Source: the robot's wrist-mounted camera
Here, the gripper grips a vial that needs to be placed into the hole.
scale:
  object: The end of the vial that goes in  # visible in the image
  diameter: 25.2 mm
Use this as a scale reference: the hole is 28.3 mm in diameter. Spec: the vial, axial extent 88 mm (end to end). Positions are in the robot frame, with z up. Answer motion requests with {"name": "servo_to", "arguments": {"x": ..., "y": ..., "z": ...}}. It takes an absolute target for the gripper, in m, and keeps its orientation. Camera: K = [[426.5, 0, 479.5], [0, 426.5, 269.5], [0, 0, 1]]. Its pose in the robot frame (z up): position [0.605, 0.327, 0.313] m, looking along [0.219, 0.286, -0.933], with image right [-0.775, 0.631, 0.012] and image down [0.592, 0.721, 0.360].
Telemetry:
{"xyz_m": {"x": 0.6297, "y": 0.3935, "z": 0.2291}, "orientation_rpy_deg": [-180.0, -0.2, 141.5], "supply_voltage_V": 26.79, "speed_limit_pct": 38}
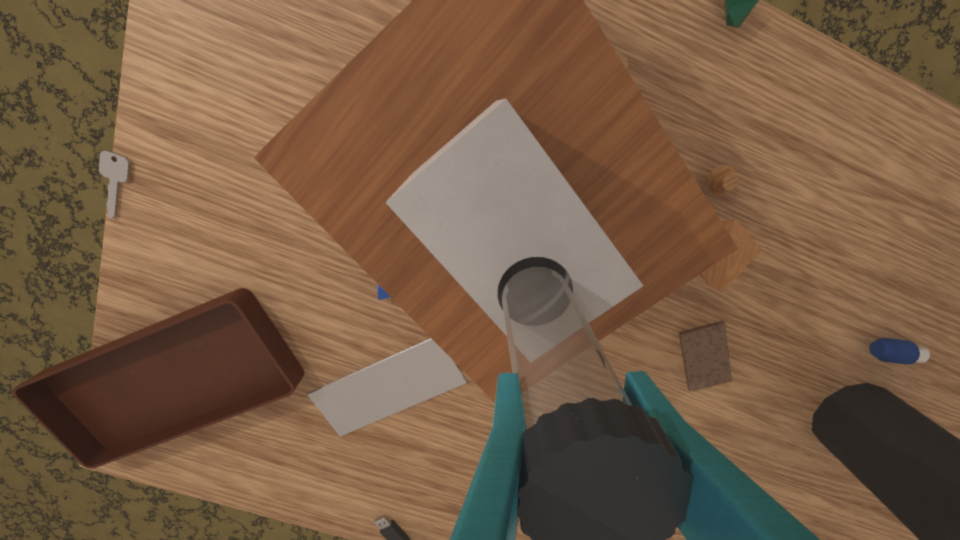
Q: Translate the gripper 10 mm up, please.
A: {"name": "servo_to", "arguments": {"x": 0.6297, "y": 0.3935, "z": 0.2391}}
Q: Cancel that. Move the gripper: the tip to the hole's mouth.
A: {"name": "servo_to", "arguments": {"x": 0.6289, "y": 0.3927, "z": 0.2268}}
